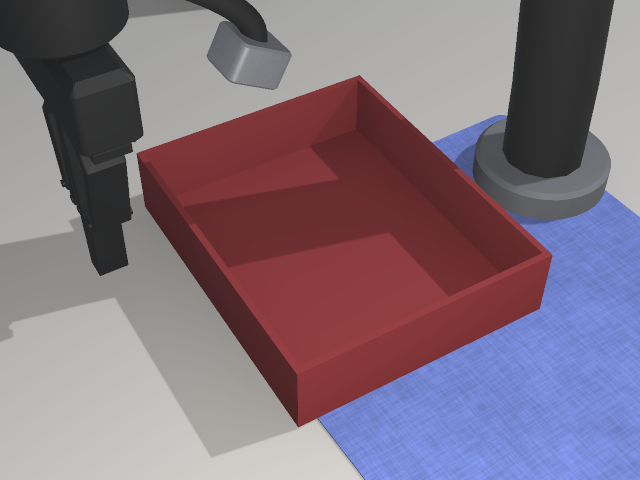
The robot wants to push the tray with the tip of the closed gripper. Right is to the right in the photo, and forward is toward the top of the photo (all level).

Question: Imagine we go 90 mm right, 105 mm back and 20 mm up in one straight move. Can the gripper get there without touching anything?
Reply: Yes
